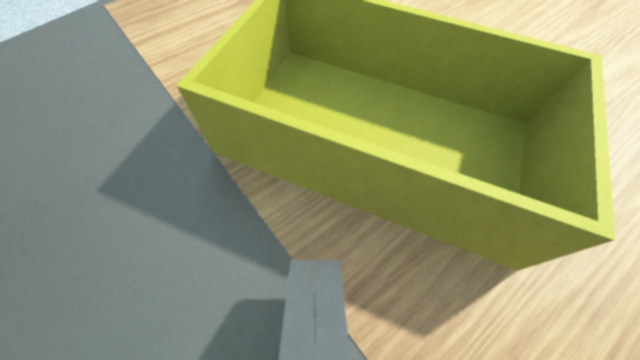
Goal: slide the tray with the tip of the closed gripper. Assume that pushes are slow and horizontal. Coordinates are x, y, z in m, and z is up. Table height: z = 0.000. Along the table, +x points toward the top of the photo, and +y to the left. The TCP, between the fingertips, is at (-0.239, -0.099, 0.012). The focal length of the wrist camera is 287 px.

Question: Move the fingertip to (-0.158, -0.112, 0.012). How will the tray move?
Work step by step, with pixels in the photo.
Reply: The push goes from (315, 277) to (343, 104).
In the photo, it goes mostly up.
The center of mass is at (384, 117). Projected to the push's height, it's at (383, 122).
The push's line passes left of the center of mass.
Pushing up, left of the center of mass, turns it clockwise.
Answer: It slides, and turns clockwise by about 25° (seen from above).
